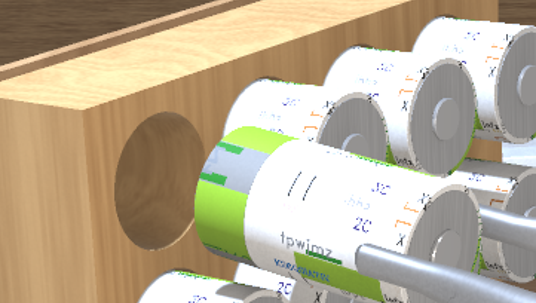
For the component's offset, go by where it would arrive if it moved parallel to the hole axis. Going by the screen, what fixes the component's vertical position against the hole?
Bring it lower
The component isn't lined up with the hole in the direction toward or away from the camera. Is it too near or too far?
Too far
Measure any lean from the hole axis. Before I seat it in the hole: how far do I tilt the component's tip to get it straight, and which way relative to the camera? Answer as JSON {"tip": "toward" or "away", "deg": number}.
{"tip": "away", "deg": 3}
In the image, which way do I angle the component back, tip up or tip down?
Tip down
